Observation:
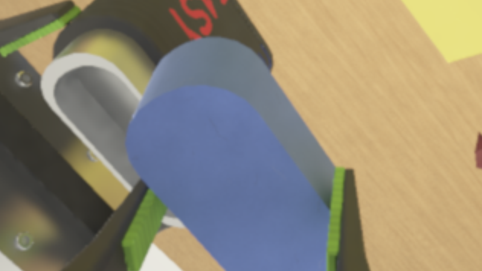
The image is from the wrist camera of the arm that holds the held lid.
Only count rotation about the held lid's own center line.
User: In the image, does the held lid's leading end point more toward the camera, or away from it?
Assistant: Away
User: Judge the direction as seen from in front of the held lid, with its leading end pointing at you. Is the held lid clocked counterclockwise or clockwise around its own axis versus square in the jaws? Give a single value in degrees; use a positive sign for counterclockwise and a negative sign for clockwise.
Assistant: -30
